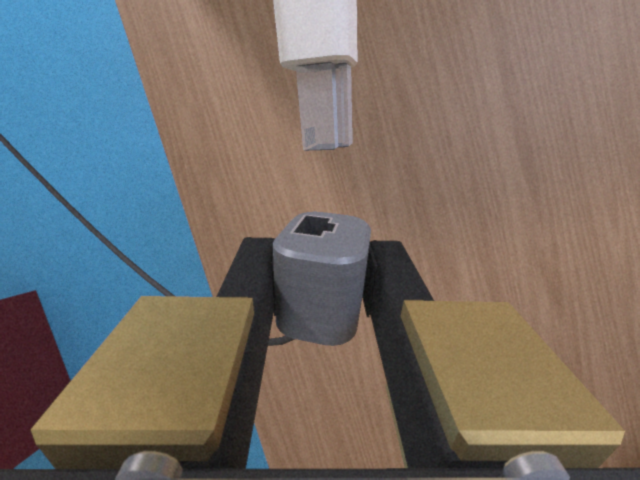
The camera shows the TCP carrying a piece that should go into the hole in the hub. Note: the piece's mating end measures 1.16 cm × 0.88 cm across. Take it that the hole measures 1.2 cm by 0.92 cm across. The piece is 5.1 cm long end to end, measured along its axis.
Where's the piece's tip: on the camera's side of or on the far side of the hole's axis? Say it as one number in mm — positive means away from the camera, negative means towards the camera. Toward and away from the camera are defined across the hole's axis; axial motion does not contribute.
-4

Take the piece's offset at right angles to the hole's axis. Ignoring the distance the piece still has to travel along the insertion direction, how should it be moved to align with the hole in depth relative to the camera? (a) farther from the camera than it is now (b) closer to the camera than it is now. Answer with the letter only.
a

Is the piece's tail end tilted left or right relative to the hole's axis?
Left

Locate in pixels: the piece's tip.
x=325, y=146

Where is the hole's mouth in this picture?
x=312, y=225

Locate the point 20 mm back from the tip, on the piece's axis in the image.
x=319, y=36

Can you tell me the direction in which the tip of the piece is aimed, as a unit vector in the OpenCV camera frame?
[0.07, 0.91, 0.41]

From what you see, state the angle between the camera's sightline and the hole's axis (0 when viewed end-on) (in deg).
67 degrees

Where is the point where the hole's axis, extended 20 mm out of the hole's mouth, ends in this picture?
x=315, y=145

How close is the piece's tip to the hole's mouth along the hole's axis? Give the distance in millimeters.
20 mm

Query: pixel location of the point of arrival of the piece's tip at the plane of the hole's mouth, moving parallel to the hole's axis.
x=321, y=232

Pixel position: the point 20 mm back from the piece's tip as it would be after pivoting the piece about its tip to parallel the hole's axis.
x=331, y=35
